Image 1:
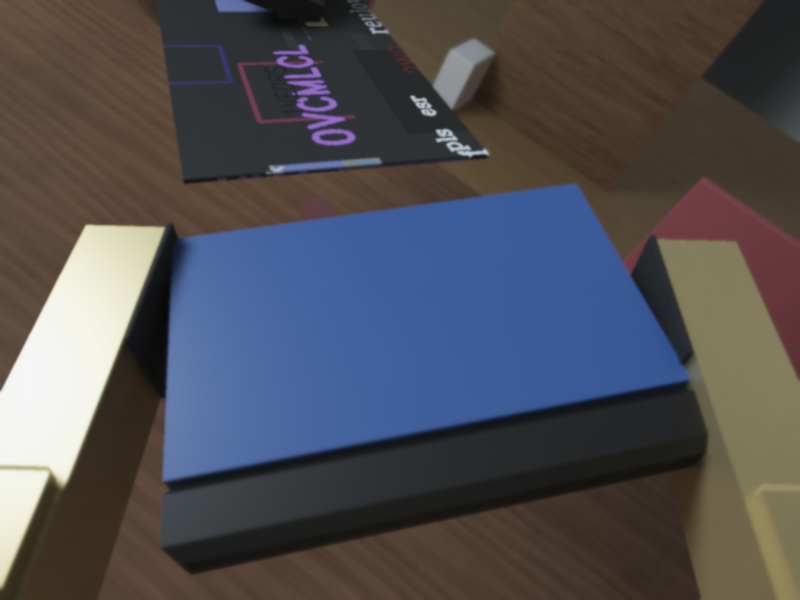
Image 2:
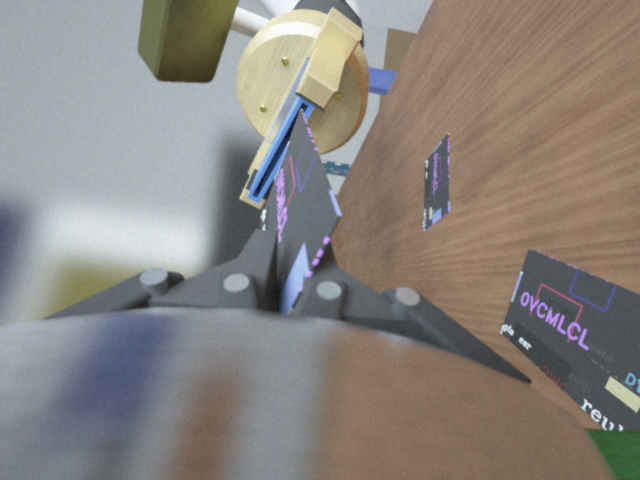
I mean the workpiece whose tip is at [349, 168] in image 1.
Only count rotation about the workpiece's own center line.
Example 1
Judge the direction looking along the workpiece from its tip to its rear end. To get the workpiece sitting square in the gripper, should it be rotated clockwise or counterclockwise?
Clockwise
